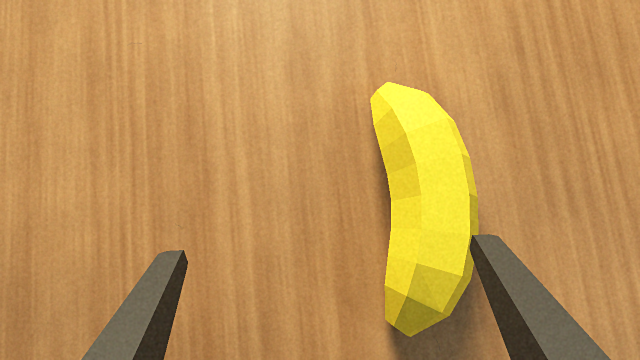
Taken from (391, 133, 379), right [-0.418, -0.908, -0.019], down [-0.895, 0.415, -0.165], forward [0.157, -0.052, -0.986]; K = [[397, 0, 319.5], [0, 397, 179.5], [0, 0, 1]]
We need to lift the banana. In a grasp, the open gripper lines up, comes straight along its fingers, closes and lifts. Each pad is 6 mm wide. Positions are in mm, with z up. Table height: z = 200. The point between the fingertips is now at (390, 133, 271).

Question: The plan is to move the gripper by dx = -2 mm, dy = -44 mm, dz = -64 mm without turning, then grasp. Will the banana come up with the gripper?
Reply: Yes.

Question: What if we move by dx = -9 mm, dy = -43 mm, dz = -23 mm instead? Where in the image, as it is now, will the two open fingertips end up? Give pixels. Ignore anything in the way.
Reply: (343, 224) and (576, 211)

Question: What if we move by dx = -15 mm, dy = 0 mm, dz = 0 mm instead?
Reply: (207, 310) and (499, 296)
